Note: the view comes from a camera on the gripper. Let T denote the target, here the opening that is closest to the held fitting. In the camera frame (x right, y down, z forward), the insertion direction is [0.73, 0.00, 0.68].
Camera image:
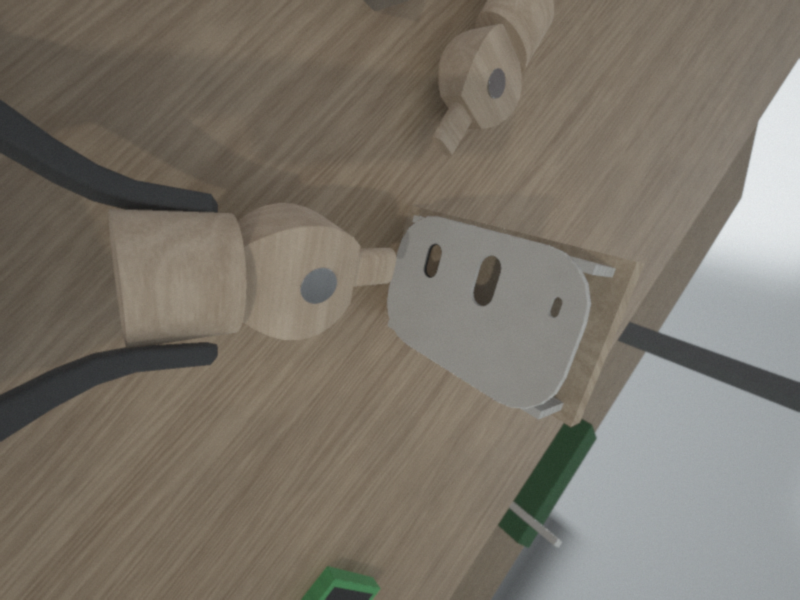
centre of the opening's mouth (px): [432, 260]
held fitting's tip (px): [388, 265]
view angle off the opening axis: 43°
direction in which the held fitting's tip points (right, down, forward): [0.78, -0.11, 0.62]
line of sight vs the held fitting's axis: 53°
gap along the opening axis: 24.7 mm
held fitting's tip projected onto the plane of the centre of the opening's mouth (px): [434, 269]
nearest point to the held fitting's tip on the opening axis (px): [387, 255]
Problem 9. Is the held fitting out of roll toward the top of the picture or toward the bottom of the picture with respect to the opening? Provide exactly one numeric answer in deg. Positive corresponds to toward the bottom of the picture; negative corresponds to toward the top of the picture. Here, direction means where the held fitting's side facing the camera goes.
+8
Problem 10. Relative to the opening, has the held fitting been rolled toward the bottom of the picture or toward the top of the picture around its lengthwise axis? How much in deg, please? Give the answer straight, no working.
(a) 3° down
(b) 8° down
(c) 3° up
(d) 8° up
b
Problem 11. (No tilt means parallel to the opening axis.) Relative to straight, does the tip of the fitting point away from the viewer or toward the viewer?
toward
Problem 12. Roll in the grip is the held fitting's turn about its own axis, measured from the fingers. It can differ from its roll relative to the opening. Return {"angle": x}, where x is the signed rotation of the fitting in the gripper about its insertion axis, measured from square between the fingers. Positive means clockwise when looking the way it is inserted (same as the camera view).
{"angle": 28}
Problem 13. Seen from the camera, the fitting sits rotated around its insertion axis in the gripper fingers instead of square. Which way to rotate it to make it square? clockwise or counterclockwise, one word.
counterclockwise
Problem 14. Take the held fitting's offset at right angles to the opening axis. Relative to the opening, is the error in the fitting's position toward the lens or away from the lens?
Toward the lens
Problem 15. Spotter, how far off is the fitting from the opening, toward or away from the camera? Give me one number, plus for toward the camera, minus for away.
+1.6 mm
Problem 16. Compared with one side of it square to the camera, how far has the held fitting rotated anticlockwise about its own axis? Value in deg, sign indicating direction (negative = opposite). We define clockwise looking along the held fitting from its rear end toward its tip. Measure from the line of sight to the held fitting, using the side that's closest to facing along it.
-26
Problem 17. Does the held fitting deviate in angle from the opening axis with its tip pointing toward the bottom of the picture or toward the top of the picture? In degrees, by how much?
7° up
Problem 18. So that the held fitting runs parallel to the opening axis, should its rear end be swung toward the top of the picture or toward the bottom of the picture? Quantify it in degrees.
7° up
